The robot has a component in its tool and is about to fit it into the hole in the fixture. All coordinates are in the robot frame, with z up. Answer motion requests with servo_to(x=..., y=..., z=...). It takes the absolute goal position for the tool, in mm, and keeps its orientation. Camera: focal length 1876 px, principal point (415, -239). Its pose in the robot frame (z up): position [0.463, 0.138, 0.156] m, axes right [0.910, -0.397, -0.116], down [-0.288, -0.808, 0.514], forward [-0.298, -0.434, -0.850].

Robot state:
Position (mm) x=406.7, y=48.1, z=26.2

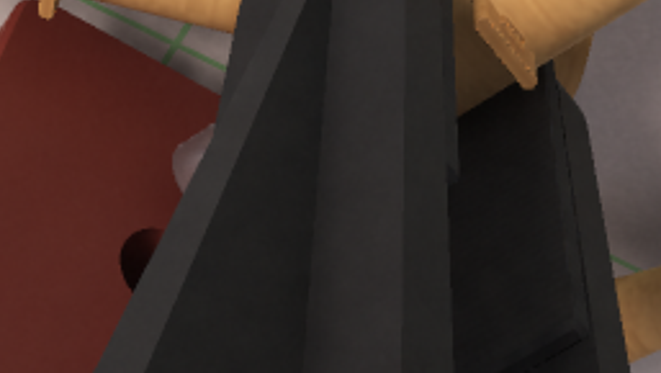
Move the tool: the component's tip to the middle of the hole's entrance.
servo_to(x=405.3, y=47.3, z=35.3)
